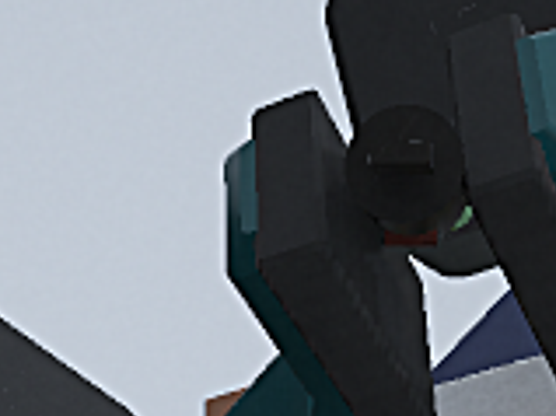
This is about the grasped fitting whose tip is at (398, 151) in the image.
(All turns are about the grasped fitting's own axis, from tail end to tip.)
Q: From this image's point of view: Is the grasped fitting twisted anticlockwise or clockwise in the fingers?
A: Clockwise
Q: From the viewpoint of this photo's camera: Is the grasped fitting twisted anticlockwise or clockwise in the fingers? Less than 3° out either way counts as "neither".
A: Clockwise
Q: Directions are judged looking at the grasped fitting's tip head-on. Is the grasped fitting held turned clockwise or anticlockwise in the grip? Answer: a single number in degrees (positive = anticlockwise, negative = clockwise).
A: -18
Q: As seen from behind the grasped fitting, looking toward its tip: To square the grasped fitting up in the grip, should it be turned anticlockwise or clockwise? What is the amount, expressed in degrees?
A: Clockwise, 18°
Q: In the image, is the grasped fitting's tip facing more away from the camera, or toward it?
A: Toward
